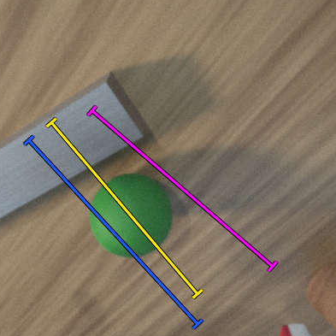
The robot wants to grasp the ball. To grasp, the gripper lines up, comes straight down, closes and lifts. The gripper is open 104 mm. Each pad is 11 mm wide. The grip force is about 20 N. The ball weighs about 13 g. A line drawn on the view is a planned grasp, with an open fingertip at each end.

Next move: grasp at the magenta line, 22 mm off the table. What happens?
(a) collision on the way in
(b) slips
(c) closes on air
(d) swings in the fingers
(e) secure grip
c
